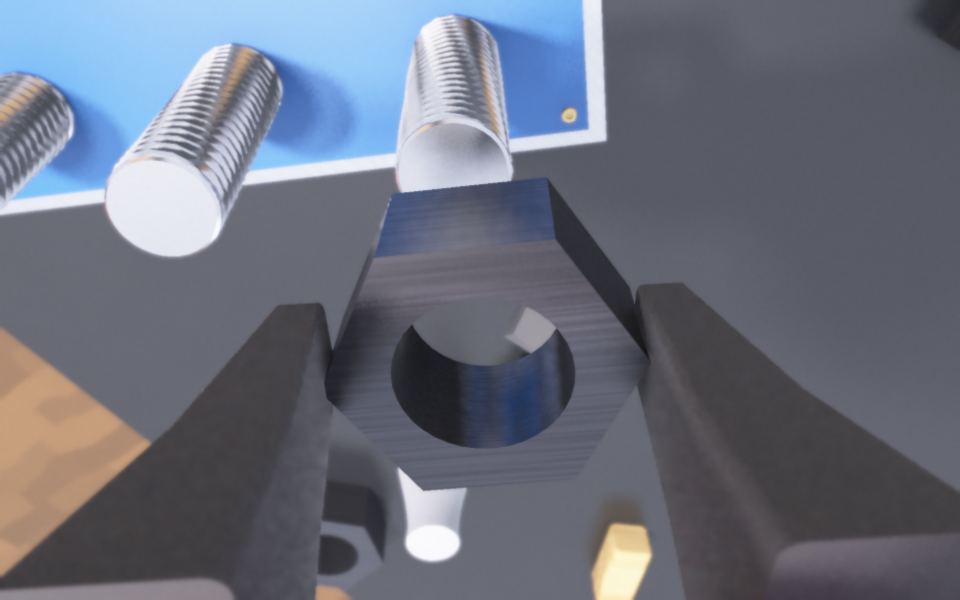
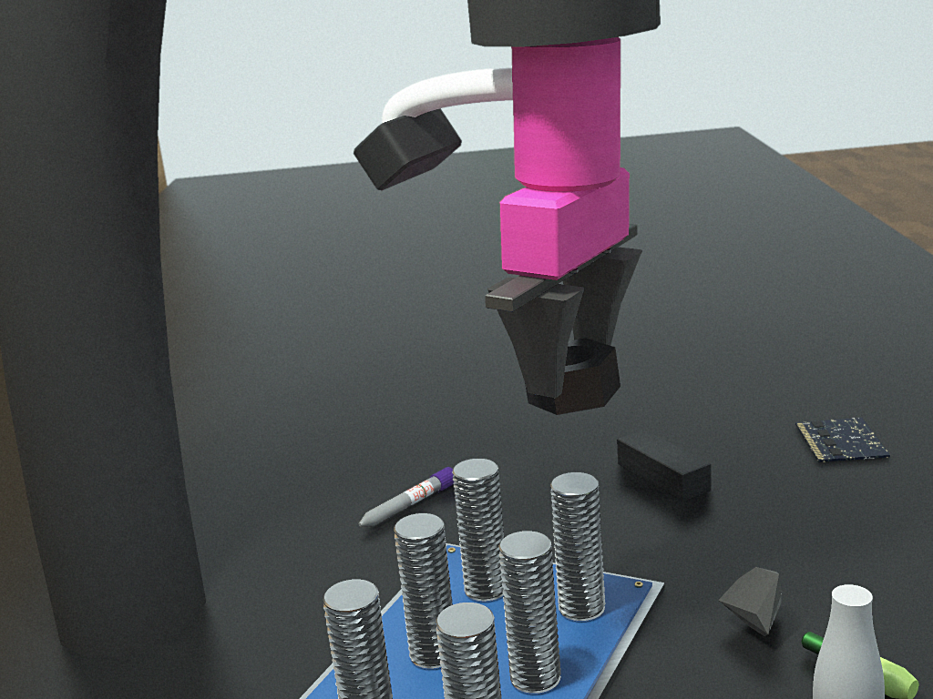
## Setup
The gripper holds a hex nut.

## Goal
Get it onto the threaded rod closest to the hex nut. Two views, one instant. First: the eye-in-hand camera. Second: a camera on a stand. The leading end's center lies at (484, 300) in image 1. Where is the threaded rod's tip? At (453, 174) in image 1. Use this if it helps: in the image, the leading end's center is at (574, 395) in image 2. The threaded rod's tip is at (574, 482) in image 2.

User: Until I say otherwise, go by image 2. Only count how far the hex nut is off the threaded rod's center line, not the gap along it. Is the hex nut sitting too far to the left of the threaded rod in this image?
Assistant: No
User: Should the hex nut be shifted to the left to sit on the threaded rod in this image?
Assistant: Yes
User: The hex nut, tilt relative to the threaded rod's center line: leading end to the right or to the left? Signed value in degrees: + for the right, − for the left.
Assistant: 5
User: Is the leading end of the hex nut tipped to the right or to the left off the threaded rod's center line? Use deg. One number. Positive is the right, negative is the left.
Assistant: 5
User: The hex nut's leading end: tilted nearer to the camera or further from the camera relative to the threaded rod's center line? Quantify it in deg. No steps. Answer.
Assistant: 0 degrees
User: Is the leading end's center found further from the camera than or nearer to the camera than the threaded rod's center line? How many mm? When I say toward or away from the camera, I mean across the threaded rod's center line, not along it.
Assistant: 4.3 mm further
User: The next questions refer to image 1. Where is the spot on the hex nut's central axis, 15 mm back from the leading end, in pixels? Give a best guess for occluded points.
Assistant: (483, 354)
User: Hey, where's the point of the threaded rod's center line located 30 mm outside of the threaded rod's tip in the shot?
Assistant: (452, 253)
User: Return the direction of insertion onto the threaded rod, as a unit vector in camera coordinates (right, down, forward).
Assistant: [-0.02, -0.56, 0.82]
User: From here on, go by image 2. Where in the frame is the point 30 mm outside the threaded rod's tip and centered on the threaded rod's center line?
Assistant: (570, 426)
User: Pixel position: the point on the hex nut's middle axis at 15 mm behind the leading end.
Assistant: (570, 366)
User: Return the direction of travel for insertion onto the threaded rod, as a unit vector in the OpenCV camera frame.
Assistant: [0.09, 0.93, 0.35]
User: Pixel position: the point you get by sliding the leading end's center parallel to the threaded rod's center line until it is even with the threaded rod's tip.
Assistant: (579, 478)
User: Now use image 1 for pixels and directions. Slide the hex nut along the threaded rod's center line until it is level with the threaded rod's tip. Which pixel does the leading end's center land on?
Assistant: (479, 175)
